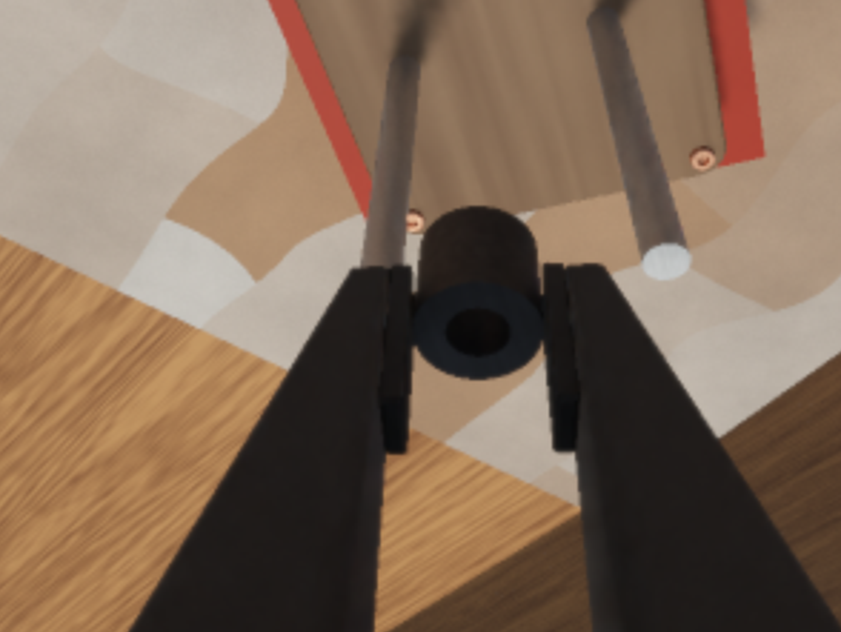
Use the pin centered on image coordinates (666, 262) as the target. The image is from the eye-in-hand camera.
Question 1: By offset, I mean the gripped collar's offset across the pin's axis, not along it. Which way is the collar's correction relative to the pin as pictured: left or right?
Right
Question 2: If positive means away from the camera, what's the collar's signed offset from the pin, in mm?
-14 mm
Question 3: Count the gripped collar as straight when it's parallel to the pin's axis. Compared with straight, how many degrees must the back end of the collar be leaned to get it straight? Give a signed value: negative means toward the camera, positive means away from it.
+3°
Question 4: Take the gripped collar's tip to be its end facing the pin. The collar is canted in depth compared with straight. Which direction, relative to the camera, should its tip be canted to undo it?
Toward the camera
